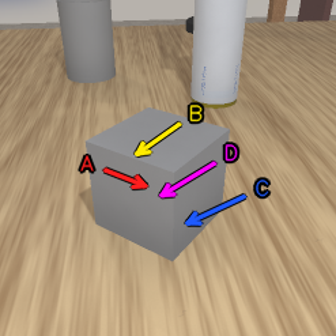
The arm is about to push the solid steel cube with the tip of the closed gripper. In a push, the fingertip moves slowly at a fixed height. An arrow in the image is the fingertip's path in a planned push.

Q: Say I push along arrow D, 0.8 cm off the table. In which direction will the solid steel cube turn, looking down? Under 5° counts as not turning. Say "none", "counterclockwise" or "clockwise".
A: counterclockwise
